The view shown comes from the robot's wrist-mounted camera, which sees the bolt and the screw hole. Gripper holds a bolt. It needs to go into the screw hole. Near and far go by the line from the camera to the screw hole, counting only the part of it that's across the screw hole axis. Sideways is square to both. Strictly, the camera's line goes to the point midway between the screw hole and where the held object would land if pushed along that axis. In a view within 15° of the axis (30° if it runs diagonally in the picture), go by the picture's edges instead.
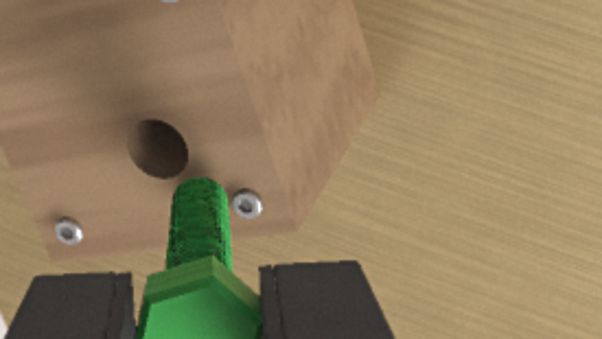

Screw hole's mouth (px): (157, 149)
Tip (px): (199, 203)
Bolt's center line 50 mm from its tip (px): (197, 327)
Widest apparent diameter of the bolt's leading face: 56 px
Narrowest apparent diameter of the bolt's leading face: 54 px
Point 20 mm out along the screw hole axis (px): (98, 221)
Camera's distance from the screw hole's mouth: 19.9 cm
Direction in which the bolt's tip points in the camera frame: [0.03, -0.37, 0.93]
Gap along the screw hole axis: 2.9 mm
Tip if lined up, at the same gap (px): (149, 159)
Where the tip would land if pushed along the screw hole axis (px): (207, 193)

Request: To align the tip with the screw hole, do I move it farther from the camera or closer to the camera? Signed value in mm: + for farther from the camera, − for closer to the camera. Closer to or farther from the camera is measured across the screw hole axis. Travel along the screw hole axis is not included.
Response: -0.7

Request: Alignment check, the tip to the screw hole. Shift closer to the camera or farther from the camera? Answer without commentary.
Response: Closer

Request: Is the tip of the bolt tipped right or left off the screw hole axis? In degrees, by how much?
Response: Left, 7.6°

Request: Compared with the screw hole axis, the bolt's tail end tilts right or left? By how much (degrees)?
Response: Right, 7.6°

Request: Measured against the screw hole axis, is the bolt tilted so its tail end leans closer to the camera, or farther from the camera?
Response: Closer

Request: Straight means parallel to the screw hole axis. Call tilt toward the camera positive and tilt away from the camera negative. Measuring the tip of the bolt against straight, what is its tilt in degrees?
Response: -24.8°
